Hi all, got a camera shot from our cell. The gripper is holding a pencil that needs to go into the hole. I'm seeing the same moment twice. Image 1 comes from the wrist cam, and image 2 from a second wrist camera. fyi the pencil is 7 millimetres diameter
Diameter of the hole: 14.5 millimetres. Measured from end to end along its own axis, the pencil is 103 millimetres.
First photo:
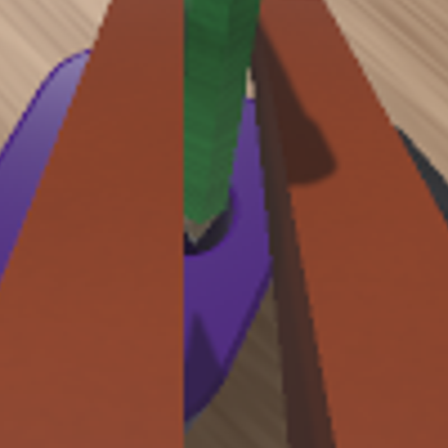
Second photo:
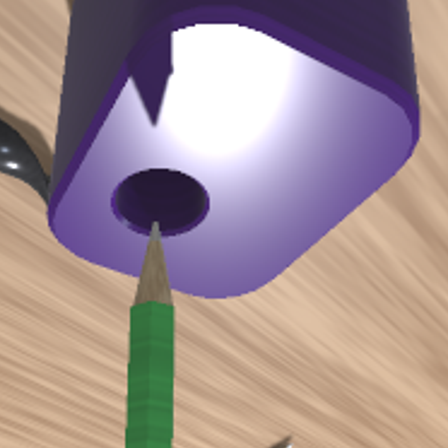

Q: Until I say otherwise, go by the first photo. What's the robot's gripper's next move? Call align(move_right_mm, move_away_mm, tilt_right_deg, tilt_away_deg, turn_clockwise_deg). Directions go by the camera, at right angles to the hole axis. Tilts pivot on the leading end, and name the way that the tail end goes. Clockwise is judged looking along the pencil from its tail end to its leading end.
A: align(-2.2, 7.7, 3, -6, 0)
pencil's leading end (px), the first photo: (194, 241)
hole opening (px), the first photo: (185, 207)
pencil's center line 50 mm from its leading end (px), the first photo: (217, 37)
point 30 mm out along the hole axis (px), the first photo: (200, 131)
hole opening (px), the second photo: (160, 204)
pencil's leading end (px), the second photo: (155, 223)
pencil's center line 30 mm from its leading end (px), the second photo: (150, 420)
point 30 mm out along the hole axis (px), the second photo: (151, 371)
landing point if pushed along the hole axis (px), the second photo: (158, 168)
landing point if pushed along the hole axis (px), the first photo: (189, 259)
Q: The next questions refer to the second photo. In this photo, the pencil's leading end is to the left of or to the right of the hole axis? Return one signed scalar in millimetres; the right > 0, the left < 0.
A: -0.5
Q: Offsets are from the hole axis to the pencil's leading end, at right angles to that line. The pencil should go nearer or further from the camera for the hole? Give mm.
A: Further, 8.0 mm.
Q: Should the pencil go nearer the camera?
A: No
